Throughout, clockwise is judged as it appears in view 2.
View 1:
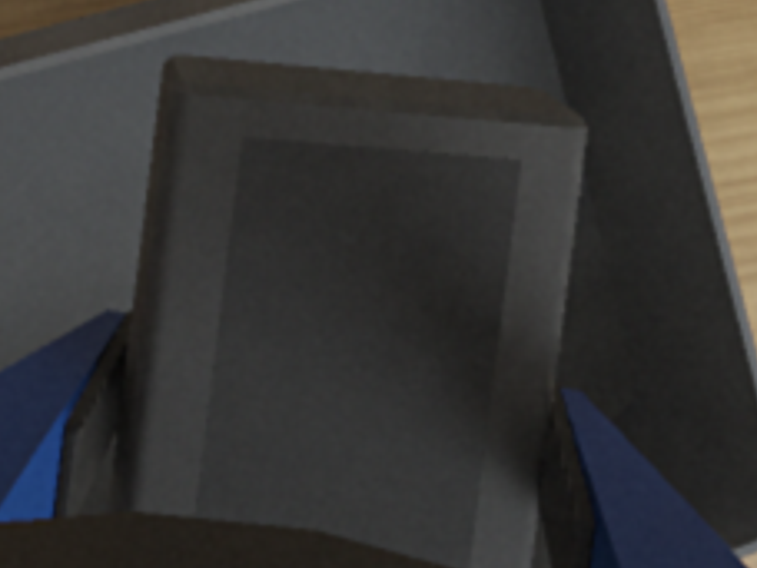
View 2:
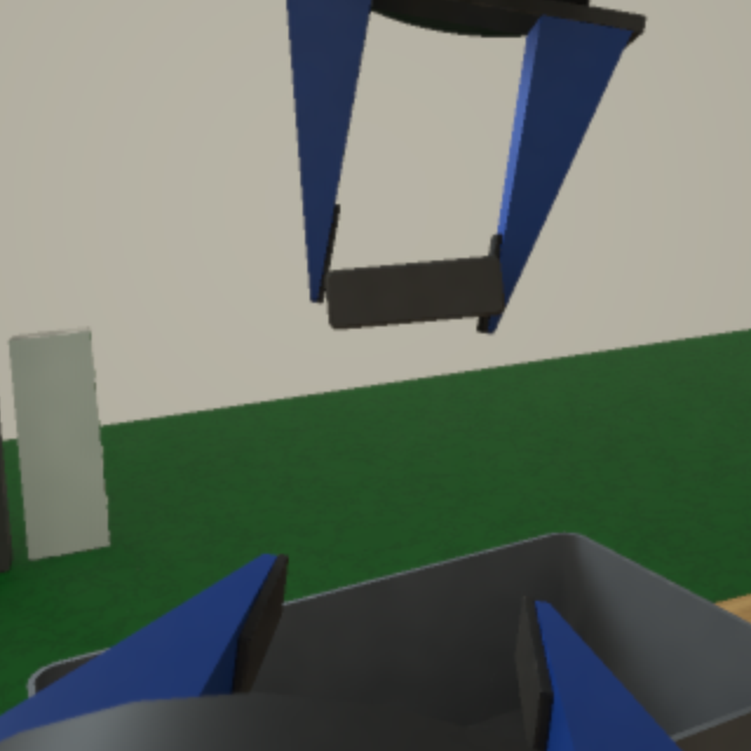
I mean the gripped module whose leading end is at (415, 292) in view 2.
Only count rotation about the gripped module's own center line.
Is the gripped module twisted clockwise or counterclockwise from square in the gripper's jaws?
counterclockwise
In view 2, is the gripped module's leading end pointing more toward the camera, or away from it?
toward
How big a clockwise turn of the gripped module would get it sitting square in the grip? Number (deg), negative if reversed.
15
